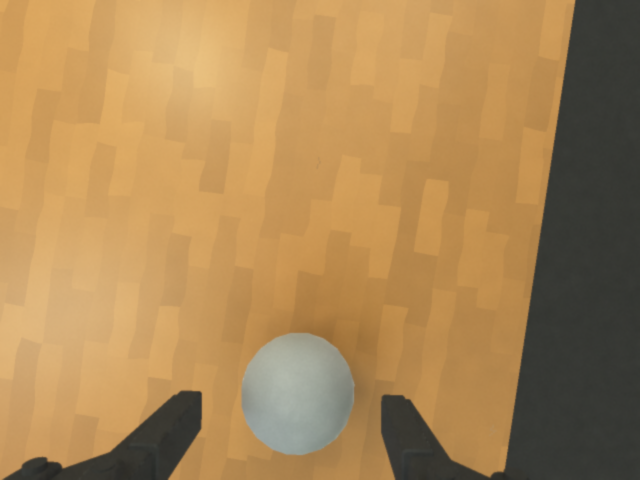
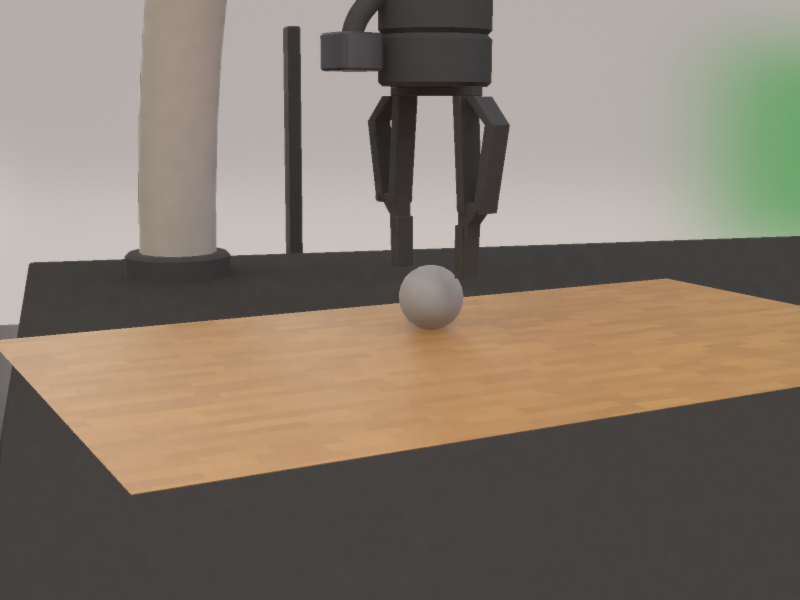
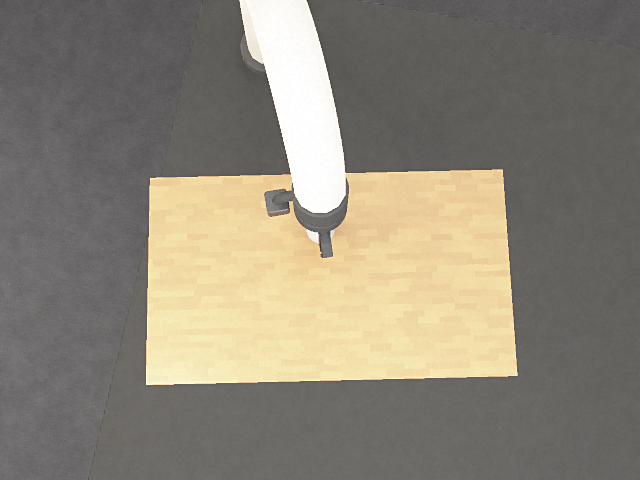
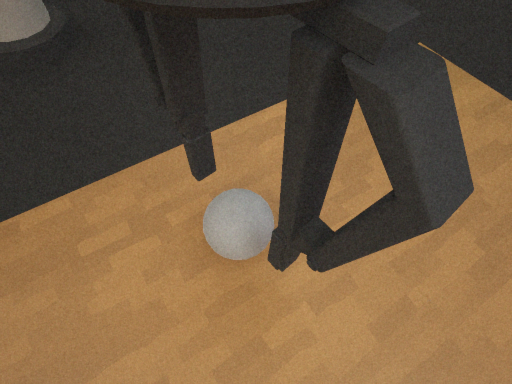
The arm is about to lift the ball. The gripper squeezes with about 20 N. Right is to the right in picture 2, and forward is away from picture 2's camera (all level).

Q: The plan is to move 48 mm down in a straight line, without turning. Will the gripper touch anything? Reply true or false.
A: true
